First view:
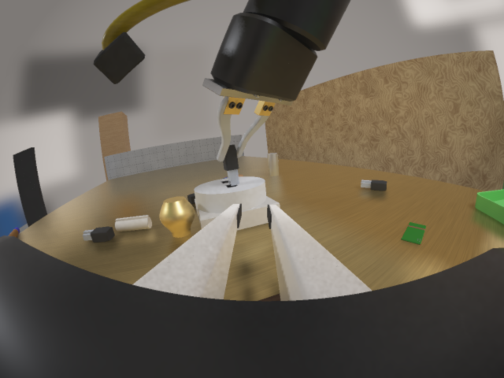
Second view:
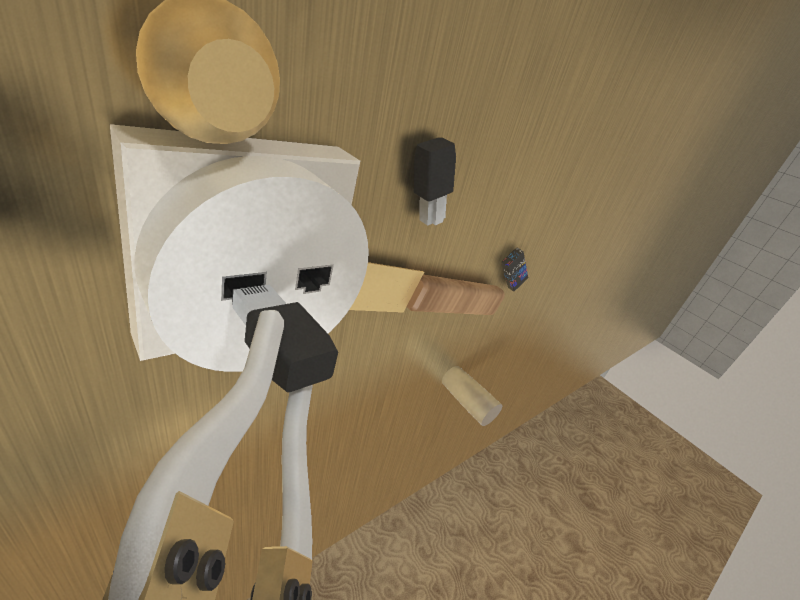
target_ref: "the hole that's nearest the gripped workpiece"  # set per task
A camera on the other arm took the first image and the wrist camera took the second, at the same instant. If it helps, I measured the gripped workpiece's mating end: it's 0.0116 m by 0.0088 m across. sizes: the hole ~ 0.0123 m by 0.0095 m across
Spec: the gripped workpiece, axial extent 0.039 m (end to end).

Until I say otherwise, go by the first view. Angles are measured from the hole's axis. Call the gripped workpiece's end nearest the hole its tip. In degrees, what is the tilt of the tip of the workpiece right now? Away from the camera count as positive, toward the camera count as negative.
-3°
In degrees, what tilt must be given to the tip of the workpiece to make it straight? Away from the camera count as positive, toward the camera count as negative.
+3°
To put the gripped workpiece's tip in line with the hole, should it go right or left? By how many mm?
3 mm left
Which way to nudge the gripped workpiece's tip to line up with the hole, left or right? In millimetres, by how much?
3 mm left
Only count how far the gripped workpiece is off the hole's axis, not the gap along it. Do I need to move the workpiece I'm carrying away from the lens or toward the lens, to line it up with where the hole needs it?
I need to move it toward the lens.
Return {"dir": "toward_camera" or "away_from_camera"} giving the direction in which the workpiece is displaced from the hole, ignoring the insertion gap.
{"dir": "away_from_camera"}
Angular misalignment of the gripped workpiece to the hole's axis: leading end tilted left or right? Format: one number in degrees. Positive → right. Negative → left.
1
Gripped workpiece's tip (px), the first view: [233, 184]
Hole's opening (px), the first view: [230, 186]
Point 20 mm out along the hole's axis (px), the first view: [228, 165]
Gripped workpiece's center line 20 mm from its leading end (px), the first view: [230, 164]
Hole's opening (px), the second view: [244, 286]
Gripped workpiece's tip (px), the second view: [250, 295]
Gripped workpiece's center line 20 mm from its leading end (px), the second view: [280, 331]
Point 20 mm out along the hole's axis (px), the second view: [270, 323]
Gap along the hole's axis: 0 mm
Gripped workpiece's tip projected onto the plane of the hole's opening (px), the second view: [250, 294]
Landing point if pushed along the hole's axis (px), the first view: [233, 185]
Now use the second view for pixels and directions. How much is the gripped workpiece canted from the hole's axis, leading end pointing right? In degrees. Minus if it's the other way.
-3
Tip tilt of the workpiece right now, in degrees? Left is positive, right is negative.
+3°
